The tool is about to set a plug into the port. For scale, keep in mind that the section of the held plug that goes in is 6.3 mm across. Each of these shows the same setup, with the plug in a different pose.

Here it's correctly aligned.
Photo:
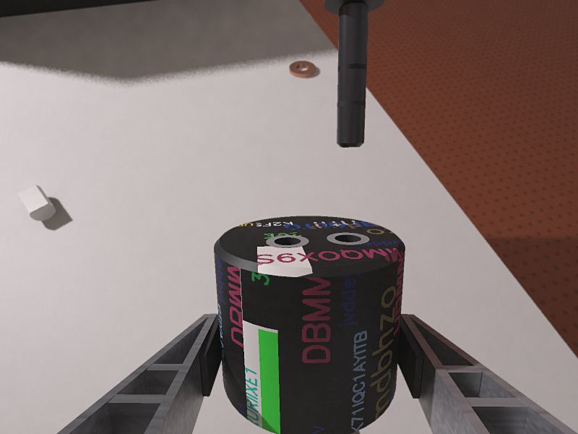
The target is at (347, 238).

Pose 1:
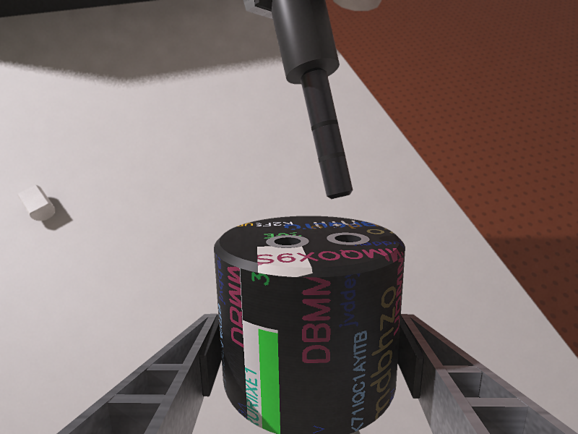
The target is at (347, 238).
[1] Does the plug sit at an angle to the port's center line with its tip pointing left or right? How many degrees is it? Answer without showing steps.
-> Right, 14°

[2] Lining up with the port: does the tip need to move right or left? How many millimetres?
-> Right, 2.0 mm

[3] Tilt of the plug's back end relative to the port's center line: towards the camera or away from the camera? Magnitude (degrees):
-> Away, 10°

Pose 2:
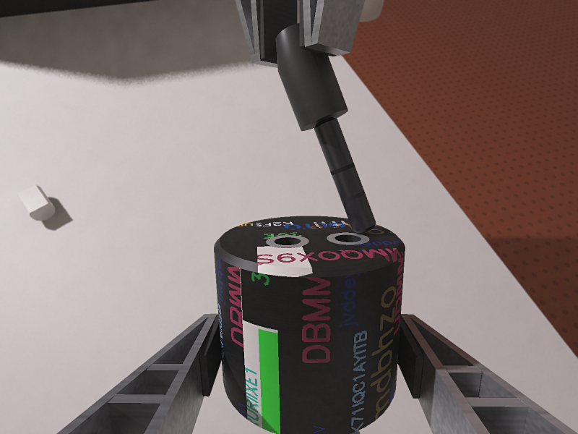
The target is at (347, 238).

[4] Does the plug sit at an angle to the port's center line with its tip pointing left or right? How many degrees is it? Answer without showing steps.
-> Right, 22°

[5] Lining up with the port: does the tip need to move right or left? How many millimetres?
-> Left, 4.4 mm

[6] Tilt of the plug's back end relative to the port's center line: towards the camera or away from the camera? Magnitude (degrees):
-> Away, 2°

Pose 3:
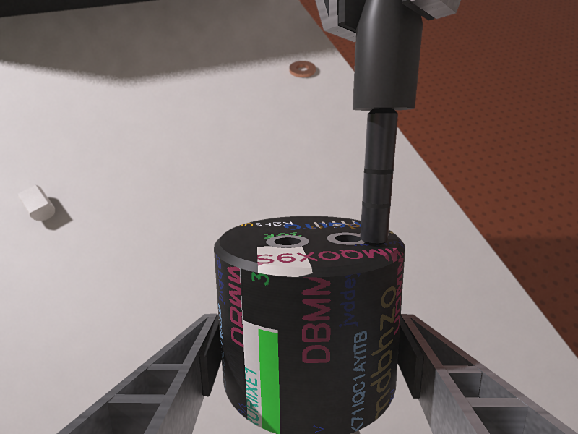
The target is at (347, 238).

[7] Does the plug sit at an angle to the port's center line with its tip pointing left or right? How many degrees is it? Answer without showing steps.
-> Left, 1°

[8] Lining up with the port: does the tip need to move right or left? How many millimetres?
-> Left, 6.1 mm

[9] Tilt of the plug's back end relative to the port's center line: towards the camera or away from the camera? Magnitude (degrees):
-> Towards, 2°

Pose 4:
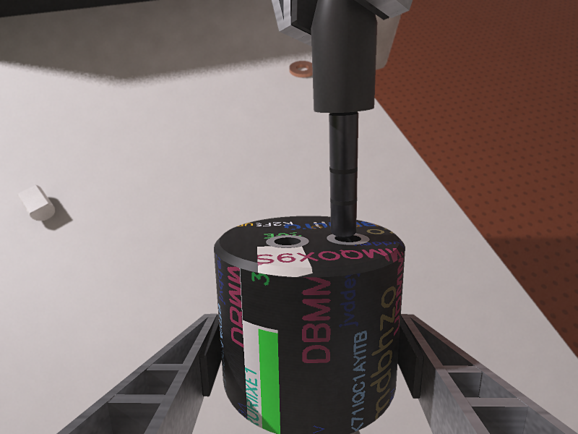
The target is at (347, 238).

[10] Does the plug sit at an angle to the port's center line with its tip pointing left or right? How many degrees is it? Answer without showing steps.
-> Right, 1°

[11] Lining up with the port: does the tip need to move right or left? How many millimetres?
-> Right, 1.1 mm

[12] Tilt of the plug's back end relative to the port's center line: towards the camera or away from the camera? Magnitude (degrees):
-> Towards, 11°

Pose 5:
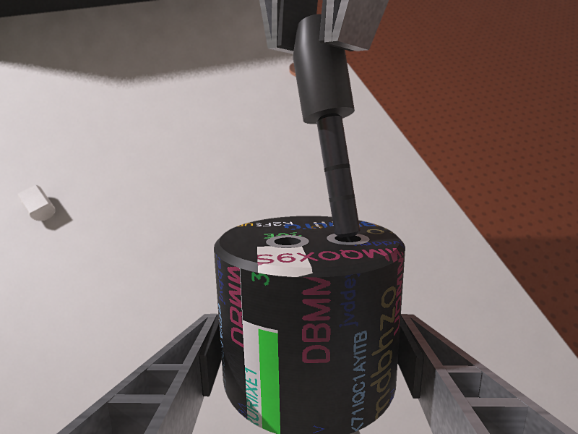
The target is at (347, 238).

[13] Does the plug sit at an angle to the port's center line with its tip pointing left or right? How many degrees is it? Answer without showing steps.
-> Right, 10°

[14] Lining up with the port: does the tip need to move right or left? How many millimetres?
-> 0.0 mm

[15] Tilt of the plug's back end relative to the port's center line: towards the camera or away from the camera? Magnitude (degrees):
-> Away, 10°

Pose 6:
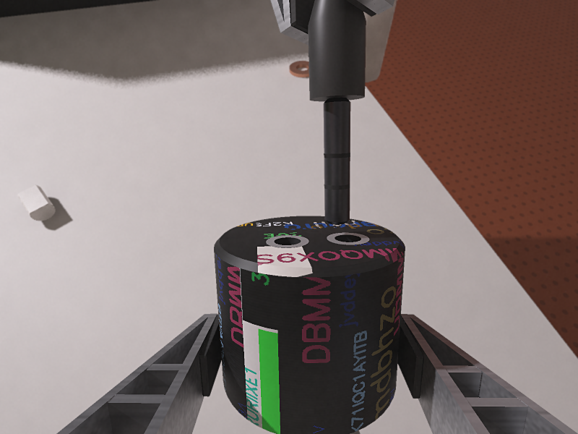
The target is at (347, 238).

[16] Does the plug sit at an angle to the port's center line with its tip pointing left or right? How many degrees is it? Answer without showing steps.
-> Right, 1°

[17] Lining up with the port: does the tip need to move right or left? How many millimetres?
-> Right, 2.8 mm

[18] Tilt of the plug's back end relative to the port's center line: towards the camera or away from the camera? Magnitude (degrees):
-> Towards, 1°

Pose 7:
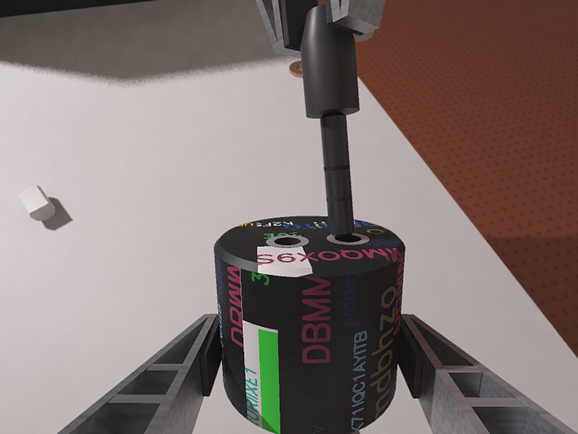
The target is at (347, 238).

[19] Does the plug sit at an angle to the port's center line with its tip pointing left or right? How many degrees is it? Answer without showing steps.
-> Right, 6°

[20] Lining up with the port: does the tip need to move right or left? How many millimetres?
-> Right, 1.4 mm

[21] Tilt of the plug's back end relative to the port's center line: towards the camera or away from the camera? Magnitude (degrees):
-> Away, 4°
